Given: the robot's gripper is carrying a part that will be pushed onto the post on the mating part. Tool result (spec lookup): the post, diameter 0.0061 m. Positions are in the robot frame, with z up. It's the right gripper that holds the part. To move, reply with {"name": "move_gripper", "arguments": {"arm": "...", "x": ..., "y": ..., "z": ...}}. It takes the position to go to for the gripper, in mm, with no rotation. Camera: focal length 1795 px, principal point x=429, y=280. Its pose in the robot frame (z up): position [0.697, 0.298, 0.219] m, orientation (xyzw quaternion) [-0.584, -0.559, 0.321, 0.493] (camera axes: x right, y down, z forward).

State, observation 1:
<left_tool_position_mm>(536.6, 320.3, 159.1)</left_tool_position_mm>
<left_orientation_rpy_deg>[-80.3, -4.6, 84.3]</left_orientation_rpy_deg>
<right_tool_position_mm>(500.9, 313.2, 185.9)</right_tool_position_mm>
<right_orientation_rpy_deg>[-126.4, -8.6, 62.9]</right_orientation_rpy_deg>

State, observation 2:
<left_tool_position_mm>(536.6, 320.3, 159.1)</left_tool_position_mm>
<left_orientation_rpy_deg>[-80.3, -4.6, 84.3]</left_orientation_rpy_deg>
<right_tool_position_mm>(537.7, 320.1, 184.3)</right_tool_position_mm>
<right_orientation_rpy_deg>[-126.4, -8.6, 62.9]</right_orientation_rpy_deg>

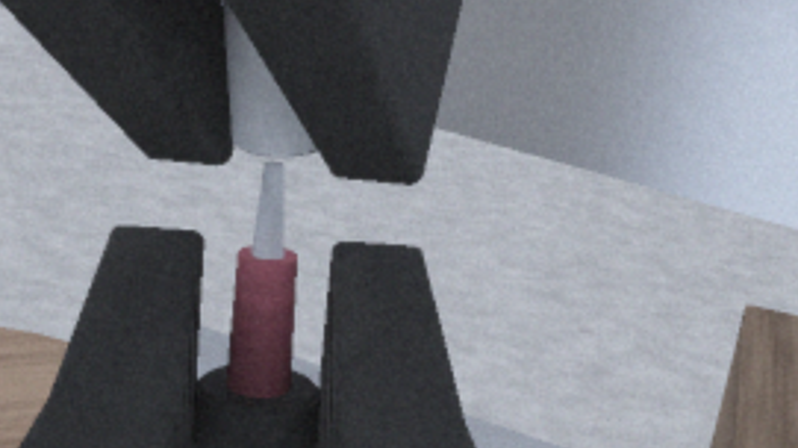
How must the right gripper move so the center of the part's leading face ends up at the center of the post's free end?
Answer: {"name": "move_gripper", "arguments": {"arm": "right", "x": 536.8, "y": 319.6, "z": 181.7}}
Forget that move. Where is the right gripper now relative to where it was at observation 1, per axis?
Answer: (36.8, 6.9, -1.6)
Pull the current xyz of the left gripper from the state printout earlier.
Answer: (536.6, 320.3, 159.1)
